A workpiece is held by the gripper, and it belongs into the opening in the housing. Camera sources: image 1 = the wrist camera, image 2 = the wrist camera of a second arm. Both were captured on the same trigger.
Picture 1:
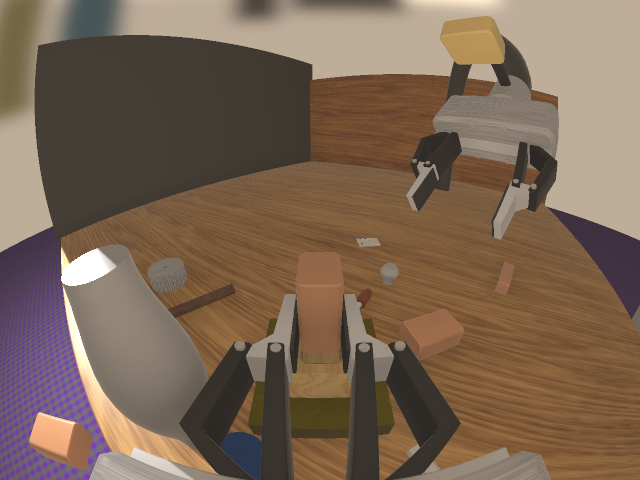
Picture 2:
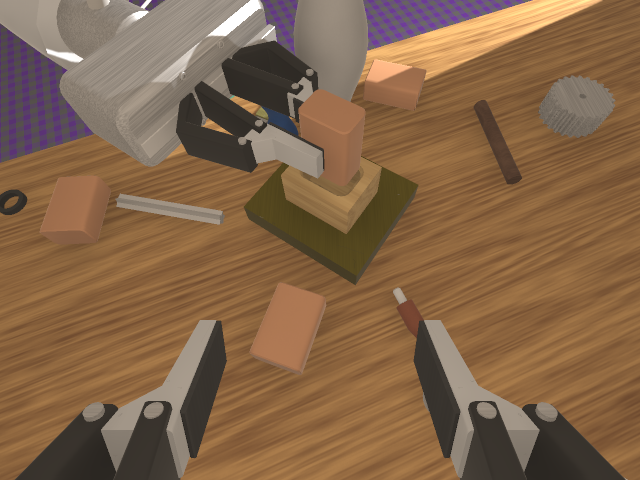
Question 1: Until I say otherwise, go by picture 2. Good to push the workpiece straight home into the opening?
Yes. It's lined up and straight, so guide it straight in.
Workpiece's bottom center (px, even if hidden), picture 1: x=320, y=333
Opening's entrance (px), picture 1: x=321, y=338
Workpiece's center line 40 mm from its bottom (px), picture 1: x=319, y=277
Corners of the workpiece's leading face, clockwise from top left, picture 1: x=304, y=316, x=335, y=316, x=338, y=352, x=301, y=352
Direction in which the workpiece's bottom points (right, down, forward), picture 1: [0.01, 0.91, 0.42]
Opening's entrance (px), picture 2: x=331, y=171
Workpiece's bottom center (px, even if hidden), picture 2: x=331, y=165
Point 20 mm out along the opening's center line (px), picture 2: x=331, y=150
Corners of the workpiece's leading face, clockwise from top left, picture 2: x=321, y=145, x=360, y=165, x=343, y=187, x=303, y=165
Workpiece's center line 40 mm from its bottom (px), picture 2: x=331, y=118
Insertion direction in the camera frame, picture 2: [0.03, 0.45, 0.89]
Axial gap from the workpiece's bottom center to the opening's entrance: 5 mm
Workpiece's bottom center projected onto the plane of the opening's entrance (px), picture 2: x=331, y=170
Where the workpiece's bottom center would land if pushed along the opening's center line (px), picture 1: x=320, y=338
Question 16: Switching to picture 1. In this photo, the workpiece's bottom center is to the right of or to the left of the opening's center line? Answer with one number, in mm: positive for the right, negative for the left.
-1
